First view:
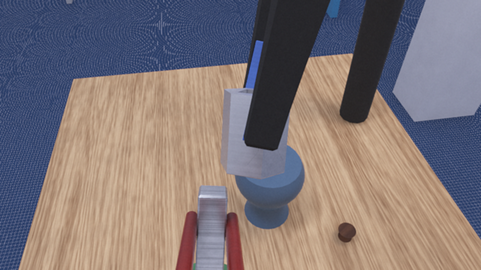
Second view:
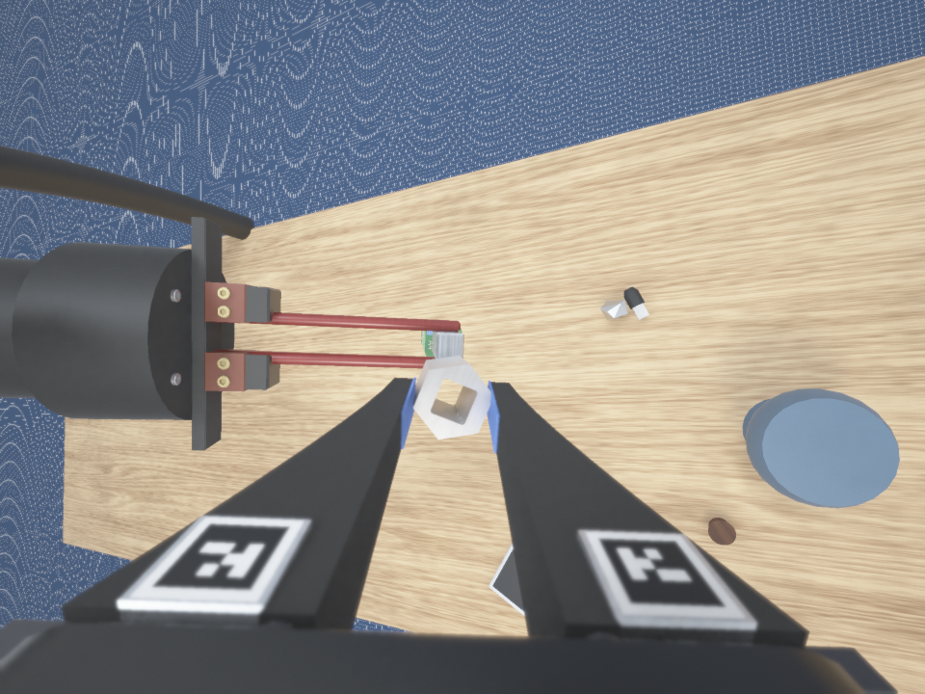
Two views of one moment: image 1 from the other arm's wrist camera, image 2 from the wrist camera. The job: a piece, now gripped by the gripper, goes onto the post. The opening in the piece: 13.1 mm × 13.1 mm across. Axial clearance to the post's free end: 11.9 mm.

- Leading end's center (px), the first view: (251, 167)
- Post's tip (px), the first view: (213, 190)
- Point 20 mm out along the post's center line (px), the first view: (215, 146)
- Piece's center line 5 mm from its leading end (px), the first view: (252, 156)
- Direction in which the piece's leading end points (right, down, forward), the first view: [-0.06, 0.97, 0.23]
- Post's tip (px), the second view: (450, 347)
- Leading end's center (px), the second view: (446, 386)
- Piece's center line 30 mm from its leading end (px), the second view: (453, 400)
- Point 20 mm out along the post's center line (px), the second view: (454, 350)
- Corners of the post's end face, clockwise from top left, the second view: (439, 334), (462, 335), (461, 359), (438, 358)
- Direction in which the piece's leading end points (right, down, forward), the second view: [-0.12, -0.08, 0.99]
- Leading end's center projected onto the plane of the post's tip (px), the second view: (444, 381)
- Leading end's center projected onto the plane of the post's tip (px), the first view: (249, 193)
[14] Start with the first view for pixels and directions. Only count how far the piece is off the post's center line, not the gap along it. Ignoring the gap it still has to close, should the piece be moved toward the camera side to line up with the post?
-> No
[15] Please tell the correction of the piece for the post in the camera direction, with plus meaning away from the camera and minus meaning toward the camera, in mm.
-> +1.1 mm
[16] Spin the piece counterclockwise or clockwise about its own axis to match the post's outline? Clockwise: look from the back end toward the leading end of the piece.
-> Counterclockwise
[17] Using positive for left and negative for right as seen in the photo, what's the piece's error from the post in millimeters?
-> -16.1 mm
